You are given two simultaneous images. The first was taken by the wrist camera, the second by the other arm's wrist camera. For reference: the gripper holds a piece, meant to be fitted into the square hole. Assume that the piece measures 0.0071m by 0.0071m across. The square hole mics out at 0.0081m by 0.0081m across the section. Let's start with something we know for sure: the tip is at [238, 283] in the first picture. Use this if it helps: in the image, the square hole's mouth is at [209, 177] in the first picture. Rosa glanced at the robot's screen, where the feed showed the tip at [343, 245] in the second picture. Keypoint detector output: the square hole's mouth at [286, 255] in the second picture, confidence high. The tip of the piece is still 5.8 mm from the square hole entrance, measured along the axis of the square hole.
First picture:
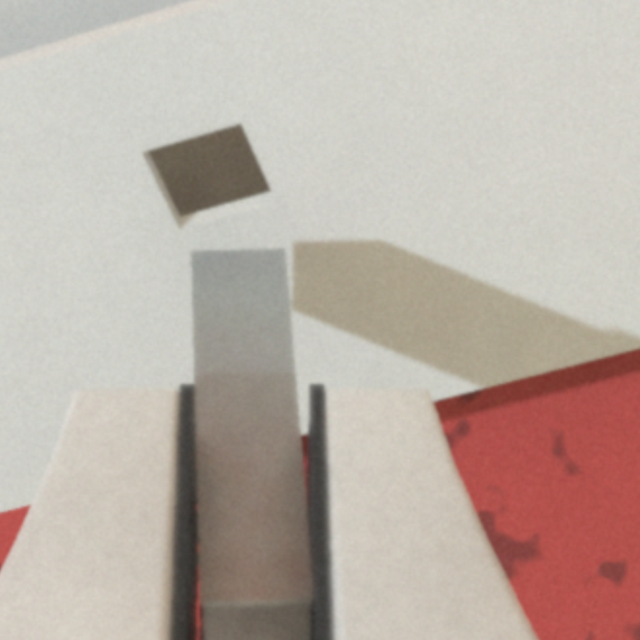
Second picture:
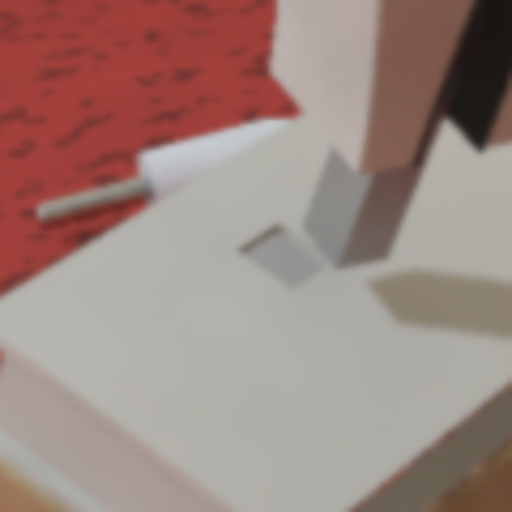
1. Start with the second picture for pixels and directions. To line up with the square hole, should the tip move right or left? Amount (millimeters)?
left, 5.6 mm
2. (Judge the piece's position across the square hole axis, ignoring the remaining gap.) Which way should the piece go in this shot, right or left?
It should go left.
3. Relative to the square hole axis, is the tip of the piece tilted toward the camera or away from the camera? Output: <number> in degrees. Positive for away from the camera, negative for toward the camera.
-1.3
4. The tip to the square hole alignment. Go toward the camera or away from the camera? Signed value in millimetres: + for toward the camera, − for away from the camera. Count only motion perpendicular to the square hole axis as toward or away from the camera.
-2.5
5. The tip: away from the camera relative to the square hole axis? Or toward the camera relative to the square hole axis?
toward
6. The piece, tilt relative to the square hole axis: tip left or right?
left
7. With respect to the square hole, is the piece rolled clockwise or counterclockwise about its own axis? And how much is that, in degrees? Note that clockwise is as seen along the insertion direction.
clockwise, 19.8 deg
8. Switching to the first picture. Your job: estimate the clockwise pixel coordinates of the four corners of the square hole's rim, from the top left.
[141, 152], [241, 123], [276, 202], [179, 229]
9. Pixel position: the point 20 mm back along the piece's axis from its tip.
[248, 476]
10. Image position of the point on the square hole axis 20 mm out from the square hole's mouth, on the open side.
[204, 354]
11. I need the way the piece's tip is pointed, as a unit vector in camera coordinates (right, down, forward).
[-0.04, -0.59, 0.80]
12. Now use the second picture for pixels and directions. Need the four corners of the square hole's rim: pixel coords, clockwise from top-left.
[236, 250], [279, 222], [335, 261], [293, 290]
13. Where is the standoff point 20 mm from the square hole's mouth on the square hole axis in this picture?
[332, 113]
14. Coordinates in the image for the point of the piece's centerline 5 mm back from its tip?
[357, 210]
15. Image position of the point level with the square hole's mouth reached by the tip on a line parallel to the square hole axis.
[330, 285]
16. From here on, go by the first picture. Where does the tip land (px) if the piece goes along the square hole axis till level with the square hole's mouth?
[238, 234]
